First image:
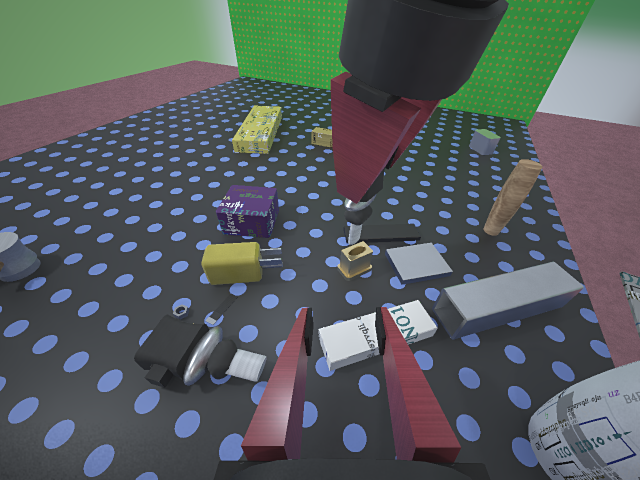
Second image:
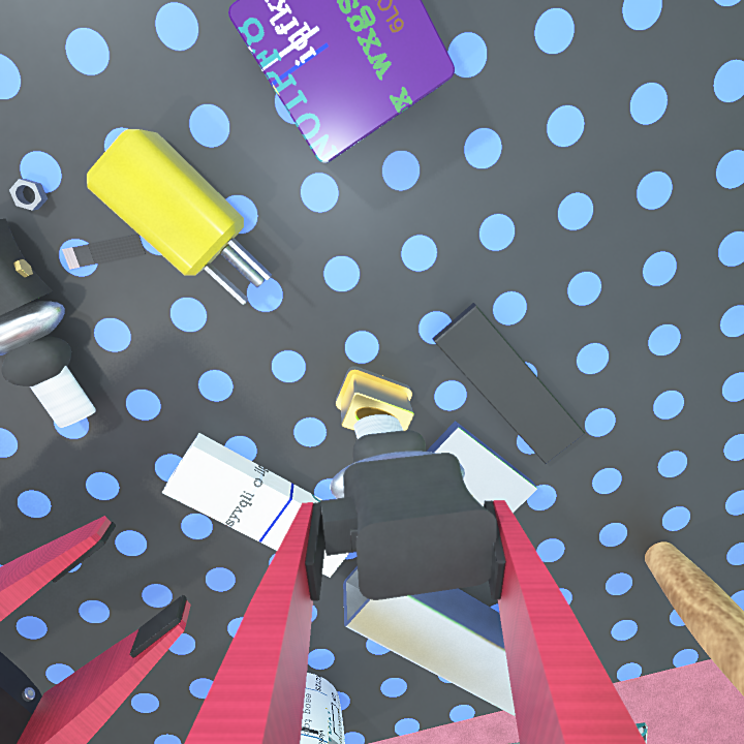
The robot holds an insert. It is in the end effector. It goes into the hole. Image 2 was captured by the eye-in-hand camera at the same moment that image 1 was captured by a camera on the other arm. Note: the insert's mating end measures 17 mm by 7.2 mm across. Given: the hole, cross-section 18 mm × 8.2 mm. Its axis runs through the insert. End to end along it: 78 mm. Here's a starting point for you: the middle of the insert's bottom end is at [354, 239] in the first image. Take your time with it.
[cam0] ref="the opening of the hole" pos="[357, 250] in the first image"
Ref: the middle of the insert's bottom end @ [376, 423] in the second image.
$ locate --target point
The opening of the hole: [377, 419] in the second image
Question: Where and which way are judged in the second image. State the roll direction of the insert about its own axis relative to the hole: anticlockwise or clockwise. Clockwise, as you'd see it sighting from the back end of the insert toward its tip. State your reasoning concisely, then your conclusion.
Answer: Across its tip, its midline runs from [355, 425] to [397, 421]
Matched to the hole, that would run from [356, 417] to [395, 429]
So it's rolled about 25° anticlockwise
Answer: Anticlockwise
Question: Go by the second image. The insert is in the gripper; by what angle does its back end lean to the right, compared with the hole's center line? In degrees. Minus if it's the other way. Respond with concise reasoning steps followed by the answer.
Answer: Tip at [376, 423]
50 mm back along its center line: [404, 494]
If it were straight, that would be at [389, 498]
The difference has a component of 14.9 px to the right
At about 3.47 px/mm, that's 14.9 / 3.47 = 4.3 mm
Its back end leans asin(4.3 / 50) = 5° that way, so its tip points to the left
Answer: 5
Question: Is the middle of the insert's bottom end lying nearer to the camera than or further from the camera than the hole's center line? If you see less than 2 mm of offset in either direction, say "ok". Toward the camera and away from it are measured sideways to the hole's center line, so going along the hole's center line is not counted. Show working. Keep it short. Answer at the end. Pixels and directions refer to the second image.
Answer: The second image: tip at [376, 423], hole at [377, 419]
The first image: tip at [354, 239], hole at [357, 250]
Let g be the gap along the axis, d the offset away from the second image's camera, and s the offset to the right in the second image
s ≈ -0.8 mm
In the second image it looks 1.2 mm out along the axis: 0.43 g + 0.9 d = 1.2
In the first image it looks 8.7 mm out along the axis: 0.72 g - 0.19 d + 0.67 s = 8.7
Solving: g = 11.7 mm, d = -4.3 mm
Answer: Nearer
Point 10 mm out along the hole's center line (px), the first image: [358, 242]
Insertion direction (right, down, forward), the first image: [-0.04, 0.72, 0.69]
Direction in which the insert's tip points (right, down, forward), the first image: [-0.07, 0.77, 0.63]
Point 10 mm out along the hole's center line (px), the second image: [379, 431]
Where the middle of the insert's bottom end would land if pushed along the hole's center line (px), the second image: [374, 410]
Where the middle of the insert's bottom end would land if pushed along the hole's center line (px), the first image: [352, 249]
